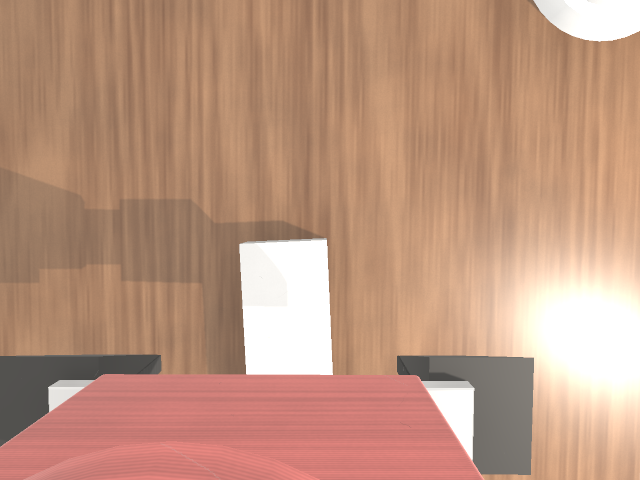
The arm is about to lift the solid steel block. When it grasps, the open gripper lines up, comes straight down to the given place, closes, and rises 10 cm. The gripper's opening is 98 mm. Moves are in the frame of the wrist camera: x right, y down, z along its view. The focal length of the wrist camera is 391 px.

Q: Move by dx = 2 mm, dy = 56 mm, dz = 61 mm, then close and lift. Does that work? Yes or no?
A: No

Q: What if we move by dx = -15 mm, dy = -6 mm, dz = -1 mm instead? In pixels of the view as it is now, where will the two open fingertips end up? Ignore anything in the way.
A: [123, 348] and [360, 348]

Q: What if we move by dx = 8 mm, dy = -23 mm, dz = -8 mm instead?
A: [172, 311] and [420, 311]

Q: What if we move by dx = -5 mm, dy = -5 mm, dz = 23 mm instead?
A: [170, 336] and [377, 337]

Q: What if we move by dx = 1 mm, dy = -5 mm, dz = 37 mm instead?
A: [192, 330] and [384, 331]

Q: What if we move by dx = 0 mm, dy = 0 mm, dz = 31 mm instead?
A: [187, 343] and [384, 343]

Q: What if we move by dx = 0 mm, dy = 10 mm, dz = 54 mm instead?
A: [200, 350] and [377, 351]

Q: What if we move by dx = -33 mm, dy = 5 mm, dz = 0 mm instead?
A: [80, 375] and [316, 376]

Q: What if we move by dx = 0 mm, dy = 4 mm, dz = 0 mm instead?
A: [161, 371] and [397, 372]
